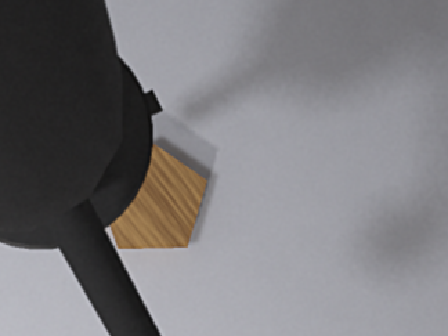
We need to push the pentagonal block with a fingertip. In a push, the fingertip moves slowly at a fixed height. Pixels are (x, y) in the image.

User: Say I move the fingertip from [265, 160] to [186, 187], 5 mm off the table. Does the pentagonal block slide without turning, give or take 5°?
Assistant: Yes.
